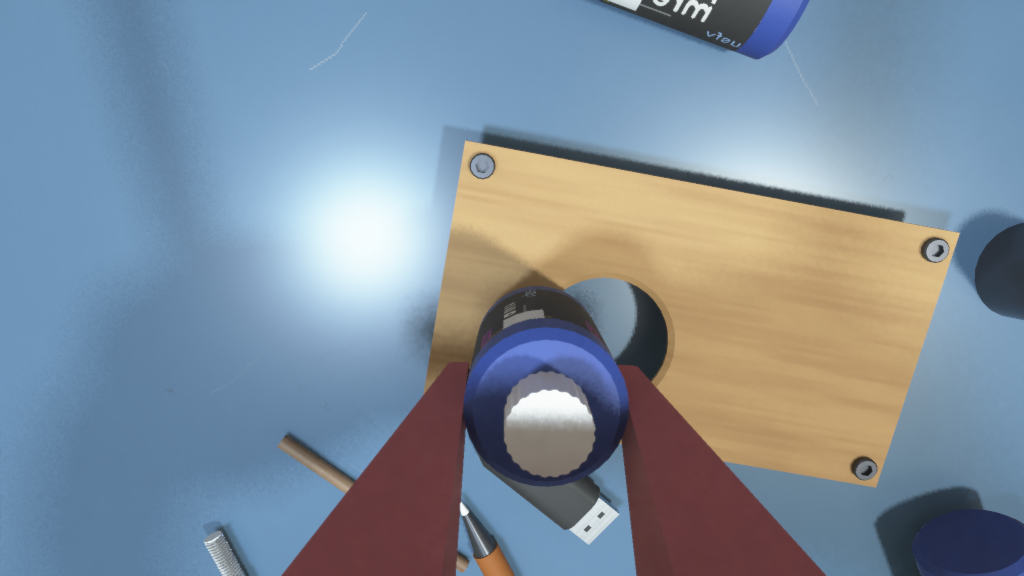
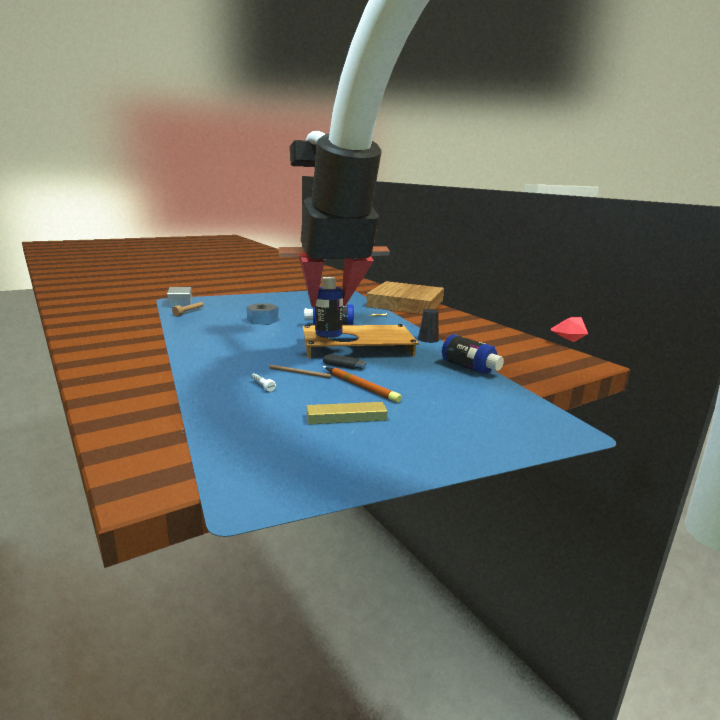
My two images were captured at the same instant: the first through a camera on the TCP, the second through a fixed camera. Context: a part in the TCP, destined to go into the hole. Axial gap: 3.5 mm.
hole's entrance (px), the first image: (602, 343)
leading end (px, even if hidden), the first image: (537, 344)
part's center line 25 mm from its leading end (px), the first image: (540, 369)
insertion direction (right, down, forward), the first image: [0.00, -0.23, 0.97]
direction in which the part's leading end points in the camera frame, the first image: [0.00, -0.16, 0.99]
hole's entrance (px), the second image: (343, 336)
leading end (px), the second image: (328, 334)
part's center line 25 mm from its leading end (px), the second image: (328, 314)
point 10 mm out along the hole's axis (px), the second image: (343, 328)
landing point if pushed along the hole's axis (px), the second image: (328, 337)
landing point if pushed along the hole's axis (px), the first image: (536, 340)

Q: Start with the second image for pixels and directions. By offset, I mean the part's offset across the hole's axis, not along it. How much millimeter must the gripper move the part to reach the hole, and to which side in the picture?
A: 17.4 mm to the right

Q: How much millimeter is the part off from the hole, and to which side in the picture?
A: 17.4 mm to the left

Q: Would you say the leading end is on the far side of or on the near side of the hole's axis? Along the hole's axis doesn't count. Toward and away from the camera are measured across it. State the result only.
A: near side

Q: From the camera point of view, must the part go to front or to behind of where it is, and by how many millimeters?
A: To behind, 4.6 mm

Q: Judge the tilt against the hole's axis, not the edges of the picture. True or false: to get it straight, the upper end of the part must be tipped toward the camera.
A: True

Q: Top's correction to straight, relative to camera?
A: 4° toward the camera.

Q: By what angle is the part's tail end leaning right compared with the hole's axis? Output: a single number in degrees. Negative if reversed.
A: -1

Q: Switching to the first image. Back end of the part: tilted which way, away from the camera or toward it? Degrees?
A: Toward the camera, 4°

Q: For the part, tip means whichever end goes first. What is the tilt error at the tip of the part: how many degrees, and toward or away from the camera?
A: 4° away from the camera
